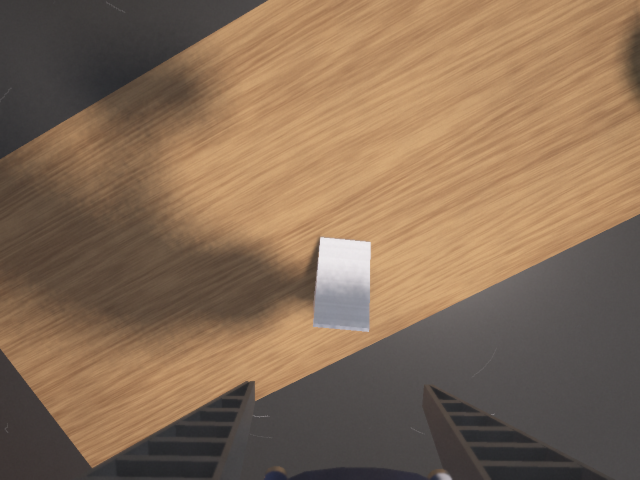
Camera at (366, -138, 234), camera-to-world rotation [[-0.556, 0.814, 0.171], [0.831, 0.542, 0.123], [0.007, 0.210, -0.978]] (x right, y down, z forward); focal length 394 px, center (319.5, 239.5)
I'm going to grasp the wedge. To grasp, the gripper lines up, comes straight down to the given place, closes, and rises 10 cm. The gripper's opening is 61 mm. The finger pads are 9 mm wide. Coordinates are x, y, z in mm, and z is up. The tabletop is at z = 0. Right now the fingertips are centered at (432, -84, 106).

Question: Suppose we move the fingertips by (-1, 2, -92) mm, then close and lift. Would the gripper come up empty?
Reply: No
